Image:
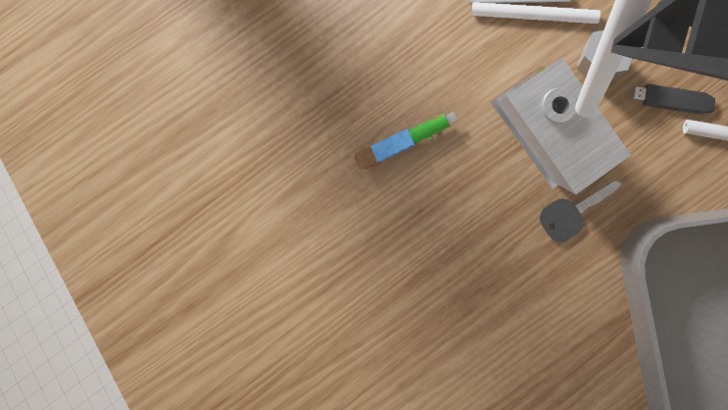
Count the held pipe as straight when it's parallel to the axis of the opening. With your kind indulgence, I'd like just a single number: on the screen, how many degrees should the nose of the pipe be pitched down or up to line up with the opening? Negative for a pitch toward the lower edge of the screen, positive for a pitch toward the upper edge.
+18°

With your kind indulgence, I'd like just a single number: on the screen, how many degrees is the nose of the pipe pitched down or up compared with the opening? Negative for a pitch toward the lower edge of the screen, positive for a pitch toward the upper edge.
-18°

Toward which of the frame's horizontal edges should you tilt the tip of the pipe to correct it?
Toward the top edge

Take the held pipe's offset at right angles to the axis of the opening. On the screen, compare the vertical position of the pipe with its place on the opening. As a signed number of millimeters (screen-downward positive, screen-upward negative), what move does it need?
-3.3 mm

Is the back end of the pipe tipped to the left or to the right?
left

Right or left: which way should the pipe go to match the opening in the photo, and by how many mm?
Left, 3.8 mm

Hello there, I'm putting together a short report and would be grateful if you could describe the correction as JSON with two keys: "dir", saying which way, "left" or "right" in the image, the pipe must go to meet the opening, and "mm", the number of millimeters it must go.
{"dir": "left", "mm": 3.8}
